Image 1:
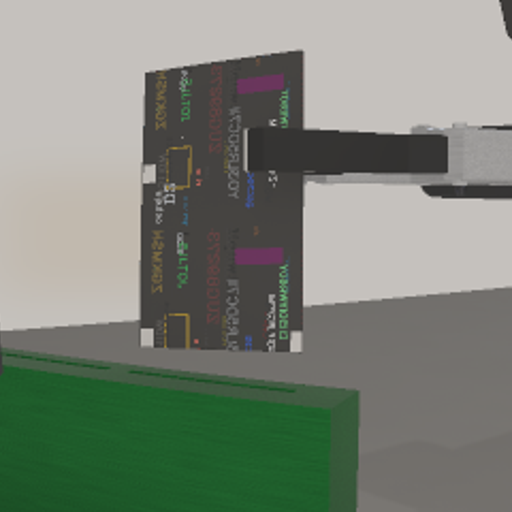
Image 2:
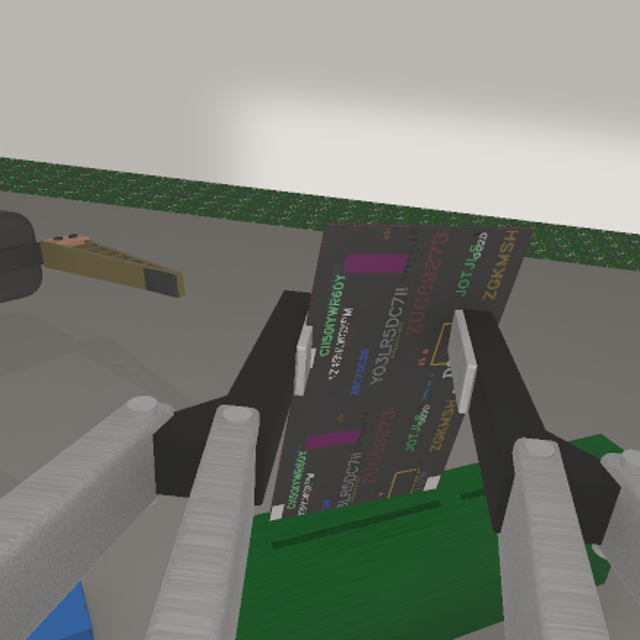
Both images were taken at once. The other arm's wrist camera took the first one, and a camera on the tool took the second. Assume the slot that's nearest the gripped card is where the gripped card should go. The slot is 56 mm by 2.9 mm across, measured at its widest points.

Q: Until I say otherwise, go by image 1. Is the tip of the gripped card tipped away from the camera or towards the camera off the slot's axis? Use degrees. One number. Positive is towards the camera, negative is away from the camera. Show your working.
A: If it were straight, the gripped card would be seen about 79° from end-on
It's seen about 87° from end-on
Its tail end leans 87 - 79 = 8° away from the camera, so its tip points towards the camera
So: +8
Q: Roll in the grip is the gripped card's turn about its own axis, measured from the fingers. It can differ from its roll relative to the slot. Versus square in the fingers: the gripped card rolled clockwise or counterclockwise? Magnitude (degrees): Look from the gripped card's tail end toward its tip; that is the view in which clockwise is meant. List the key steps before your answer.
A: Across its tip, its midline runs from (143, 347) to (297, 352)
Square in the fingers, that would run from (173, 346) to (268, 354)
So it's rolled about 28° counterclockwise
So: counterclockwise, 28 degrees
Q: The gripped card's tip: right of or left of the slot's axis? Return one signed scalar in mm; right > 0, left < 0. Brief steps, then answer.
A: Tip at (216, 349), slot at (207, 381)
Gap along the axis ≈ 9.3 mm
Pushed straight in, it lands at (217, 381)
Its miss has a component of 9.9 px right
Scale that way ≈ 3.42 px/mm
Offset = 9.9 / 3.42 = 2.9 mm
So: +2.9
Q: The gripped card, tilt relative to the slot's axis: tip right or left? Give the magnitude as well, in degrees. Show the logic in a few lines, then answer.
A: Tip at (216, 349)
50 mm back along its center line: (218, 178)
If it were straight, that would be at (215, 176)
The difference has a component of 2.9 px right
At about 3.46 px/mm, that's 2.9 / 3.46 = 0.8 mm
Its tail end leans asin(0.8 / 50) = 1° that way, so its tip points left
So: left, 1 degree
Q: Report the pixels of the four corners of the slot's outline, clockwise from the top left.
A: (126, 372), (131, 370), (297, 390), (292, 392)
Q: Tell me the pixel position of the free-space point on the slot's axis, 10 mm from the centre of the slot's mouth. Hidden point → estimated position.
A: (206, 347)
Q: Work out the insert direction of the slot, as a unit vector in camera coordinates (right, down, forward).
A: [0.00, 1.00, 0.09]
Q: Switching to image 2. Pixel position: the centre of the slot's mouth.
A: (361, 522)
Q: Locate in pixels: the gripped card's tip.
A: (358, 502)
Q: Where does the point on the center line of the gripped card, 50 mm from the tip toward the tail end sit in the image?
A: (399, 360)
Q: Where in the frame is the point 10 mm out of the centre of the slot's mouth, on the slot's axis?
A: (364, 496)
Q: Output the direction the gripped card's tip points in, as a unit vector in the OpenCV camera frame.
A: [-0.19, 0.84, 0.51]
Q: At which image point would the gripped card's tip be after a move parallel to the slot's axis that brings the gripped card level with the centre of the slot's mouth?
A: (355, 527)
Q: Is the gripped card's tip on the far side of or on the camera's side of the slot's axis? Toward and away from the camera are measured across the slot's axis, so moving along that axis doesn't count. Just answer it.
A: camera's side
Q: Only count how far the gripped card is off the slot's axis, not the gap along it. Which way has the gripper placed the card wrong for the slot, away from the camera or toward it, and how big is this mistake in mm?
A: Toward the camera, 2.4 mm.
